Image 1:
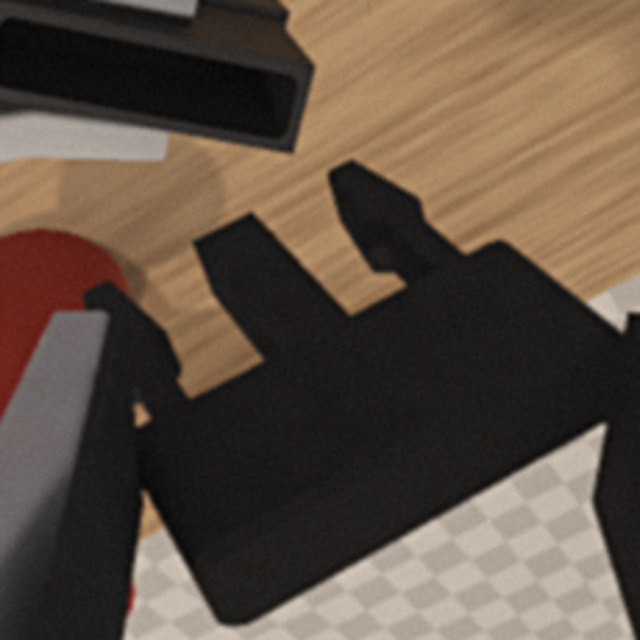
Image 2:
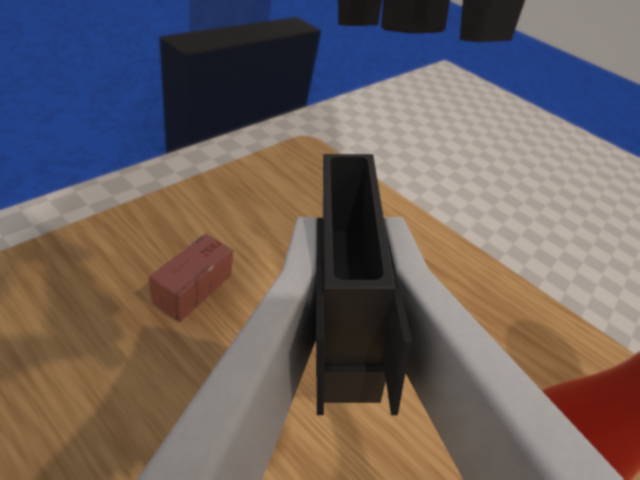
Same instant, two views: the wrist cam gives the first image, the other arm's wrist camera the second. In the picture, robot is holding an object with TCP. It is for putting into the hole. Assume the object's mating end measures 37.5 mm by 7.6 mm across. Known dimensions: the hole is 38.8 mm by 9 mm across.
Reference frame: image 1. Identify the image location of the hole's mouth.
(149, 81)
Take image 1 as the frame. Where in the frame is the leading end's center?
(230, 251)
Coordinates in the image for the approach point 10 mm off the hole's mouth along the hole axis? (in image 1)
(157, 104)
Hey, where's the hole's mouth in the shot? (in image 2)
(353, 208)
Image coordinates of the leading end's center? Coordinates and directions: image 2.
(412, 31)
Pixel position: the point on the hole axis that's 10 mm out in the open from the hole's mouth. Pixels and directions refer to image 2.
(356, 169)
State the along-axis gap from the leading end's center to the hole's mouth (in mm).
32.6 mm
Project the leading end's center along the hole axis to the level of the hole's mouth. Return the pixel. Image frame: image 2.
(389, 187)
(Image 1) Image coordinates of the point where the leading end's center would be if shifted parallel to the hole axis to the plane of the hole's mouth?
(192, 154)
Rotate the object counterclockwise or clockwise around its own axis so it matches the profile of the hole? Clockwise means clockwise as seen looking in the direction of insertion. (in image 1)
clockwise
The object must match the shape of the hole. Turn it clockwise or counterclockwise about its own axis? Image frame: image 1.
clockwise
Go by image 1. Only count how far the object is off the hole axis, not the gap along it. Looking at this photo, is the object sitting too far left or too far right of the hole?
It's sitting too far right.
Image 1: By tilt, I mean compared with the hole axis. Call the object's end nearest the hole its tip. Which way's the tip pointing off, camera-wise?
Toward the camera.
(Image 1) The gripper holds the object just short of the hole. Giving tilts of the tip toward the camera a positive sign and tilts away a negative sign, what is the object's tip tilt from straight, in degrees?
+8.4°
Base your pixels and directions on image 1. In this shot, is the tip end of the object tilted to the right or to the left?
It's tilted to the left.
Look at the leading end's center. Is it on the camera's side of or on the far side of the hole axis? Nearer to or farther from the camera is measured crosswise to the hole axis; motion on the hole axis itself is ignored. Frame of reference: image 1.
far side
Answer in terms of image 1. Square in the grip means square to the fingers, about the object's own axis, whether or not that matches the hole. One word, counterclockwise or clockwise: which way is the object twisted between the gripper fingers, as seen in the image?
counterclockwise
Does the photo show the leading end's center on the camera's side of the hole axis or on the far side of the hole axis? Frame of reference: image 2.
far side
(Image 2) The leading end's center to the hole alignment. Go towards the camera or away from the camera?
towards
